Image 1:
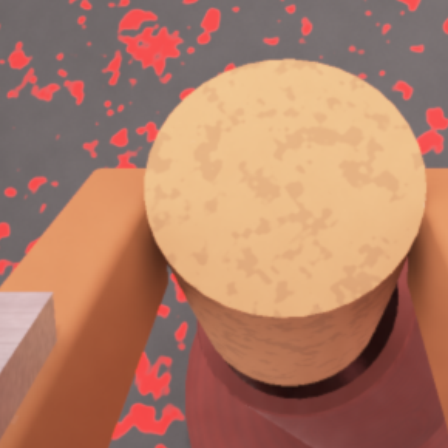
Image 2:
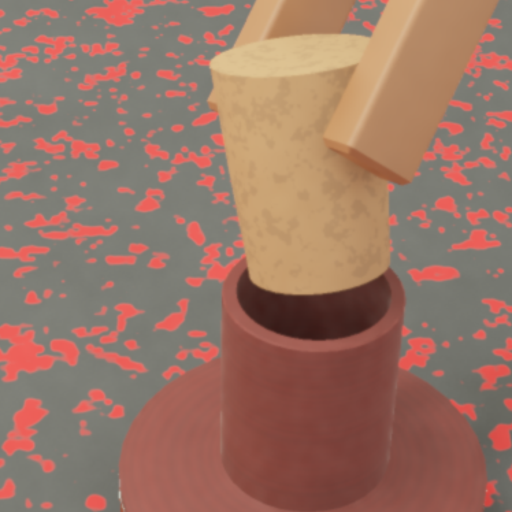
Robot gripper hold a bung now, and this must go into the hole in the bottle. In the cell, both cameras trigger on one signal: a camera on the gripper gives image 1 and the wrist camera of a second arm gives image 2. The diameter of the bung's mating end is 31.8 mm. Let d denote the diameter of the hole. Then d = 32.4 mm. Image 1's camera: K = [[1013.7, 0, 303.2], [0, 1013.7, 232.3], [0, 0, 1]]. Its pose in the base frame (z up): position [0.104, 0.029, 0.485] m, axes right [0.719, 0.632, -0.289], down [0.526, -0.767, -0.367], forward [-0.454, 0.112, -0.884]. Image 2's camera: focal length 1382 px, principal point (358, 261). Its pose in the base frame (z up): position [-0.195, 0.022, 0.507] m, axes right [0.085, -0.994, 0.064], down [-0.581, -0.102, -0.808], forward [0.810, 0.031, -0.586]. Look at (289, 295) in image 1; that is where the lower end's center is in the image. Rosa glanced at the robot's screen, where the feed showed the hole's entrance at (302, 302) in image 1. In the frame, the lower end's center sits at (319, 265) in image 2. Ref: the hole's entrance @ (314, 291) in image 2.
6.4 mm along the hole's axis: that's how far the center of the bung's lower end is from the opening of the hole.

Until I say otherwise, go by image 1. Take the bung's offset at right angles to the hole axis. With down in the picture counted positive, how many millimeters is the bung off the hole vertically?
0.9 mm

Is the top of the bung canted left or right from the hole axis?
Right

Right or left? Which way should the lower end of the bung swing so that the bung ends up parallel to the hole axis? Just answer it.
Right

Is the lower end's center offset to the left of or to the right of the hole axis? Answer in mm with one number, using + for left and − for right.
0.2
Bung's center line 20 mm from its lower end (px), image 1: (288, 252)
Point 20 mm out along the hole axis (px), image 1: (263, 261)
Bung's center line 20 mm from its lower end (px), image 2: (309, 173)
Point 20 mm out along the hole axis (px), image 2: (318, 211)
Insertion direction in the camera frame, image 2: [-0.06, 0.81, 0.59]
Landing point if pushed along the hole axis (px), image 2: (318, 290)
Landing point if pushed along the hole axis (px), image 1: (301, 307)

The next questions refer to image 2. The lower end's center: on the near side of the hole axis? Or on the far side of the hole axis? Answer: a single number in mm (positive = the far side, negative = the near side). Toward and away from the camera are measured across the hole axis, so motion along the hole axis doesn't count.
0.4
